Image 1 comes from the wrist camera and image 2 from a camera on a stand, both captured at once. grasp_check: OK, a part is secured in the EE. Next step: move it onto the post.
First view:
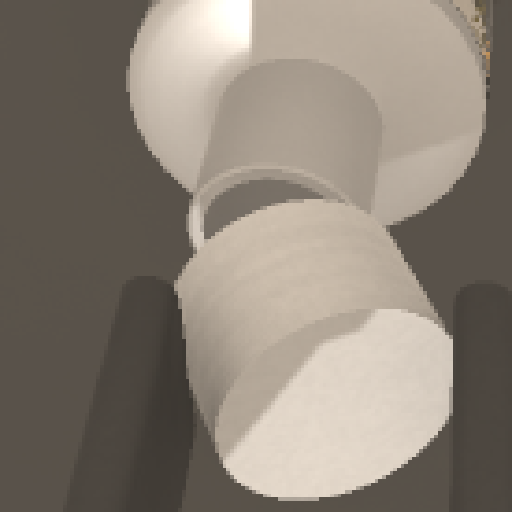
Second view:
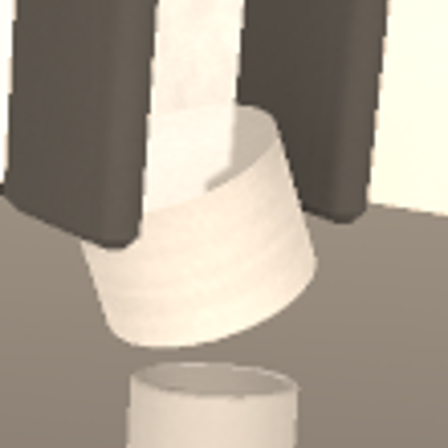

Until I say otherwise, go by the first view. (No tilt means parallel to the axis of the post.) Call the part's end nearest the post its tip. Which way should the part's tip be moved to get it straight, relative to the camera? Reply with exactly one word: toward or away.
toward
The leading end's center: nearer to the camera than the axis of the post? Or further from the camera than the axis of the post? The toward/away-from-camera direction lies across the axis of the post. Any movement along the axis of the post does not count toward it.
nearer
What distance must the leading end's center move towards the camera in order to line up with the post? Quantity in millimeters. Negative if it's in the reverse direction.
-1.8
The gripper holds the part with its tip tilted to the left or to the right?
The tip is tilted to the left.
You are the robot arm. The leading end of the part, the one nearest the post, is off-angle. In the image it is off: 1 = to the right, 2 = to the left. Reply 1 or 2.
2
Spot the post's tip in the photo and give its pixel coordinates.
(276, 235)
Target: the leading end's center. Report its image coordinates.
(284, 294)
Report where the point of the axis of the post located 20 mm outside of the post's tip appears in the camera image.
(241, 401)
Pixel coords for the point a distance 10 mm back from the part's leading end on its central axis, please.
(323, 372)
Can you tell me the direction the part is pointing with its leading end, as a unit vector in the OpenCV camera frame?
[-0.37, -0.64, 0.67]
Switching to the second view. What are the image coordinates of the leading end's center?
(212, 291)
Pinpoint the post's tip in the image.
(214, 379)
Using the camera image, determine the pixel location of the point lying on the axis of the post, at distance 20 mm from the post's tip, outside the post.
(228, 171)
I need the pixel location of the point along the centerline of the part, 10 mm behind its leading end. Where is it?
(182, 199)
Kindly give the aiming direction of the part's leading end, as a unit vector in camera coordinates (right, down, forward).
[0.30, 0.78, 0.54]
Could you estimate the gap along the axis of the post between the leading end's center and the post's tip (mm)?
8.9 mm
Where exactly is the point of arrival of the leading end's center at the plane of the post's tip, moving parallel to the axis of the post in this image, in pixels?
(206, 383)
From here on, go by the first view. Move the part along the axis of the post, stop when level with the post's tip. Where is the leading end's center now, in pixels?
(298, 225)
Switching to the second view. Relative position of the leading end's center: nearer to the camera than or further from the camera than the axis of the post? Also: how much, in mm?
nearer, 2.4 mm
